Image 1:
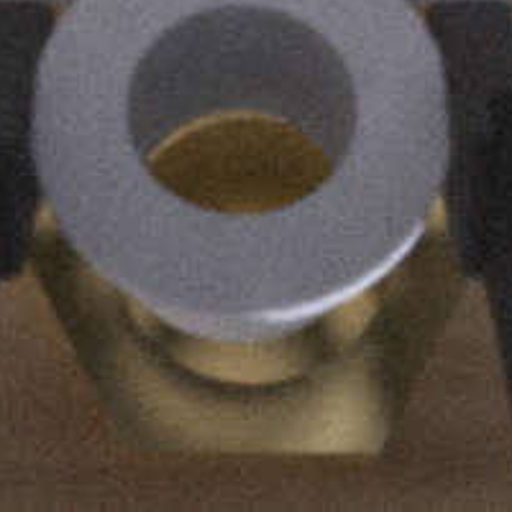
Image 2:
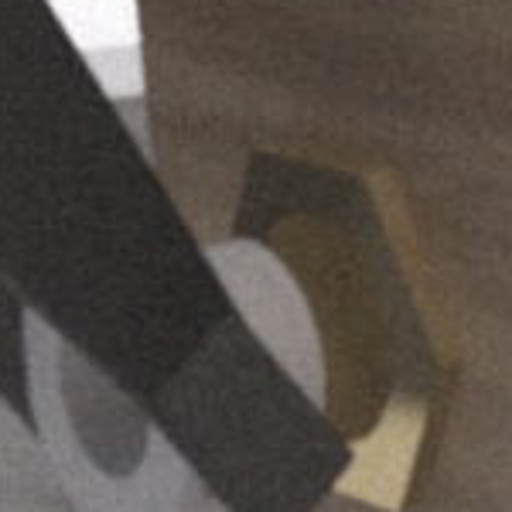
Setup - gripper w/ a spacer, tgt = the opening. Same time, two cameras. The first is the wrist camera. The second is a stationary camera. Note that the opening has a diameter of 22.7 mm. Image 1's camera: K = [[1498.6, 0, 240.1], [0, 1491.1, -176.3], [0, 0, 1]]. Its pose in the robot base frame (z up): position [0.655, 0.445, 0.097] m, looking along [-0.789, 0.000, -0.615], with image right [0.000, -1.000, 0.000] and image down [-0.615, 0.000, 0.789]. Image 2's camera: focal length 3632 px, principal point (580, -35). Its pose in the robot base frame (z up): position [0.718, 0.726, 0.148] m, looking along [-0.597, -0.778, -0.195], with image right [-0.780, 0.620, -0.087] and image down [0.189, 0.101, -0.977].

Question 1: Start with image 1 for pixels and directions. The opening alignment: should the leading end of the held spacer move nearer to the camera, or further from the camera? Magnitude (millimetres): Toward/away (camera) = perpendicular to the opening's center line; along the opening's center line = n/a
0 mm
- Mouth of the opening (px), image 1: (252, 243)
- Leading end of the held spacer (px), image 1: (239, 203)
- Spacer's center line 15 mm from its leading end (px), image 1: (241, 119)
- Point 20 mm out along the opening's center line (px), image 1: (253, 133)
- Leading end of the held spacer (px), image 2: (260, 350)
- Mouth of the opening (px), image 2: (323, 328)
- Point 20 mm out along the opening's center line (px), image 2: (145, 382)
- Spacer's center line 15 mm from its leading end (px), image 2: (123, 388)
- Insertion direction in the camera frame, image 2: [0.78, -0.19, 0.60]
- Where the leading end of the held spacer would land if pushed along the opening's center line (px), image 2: (329, 330)
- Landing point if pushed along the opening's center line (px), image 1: (239, 243)
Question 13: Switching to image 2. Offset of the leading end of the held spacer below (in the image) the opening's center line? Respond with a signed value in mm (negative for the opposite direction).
0
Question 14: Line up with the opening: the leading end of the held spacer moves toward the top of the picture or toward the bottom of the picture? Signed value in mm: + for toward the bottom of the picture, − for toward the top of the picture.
0
